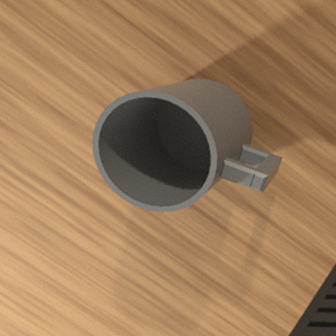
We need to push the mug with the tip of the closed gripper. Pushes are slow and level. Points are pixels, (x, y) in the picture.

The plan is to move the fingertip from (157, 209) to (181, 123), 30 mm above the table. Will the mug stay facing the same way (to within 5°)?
No.
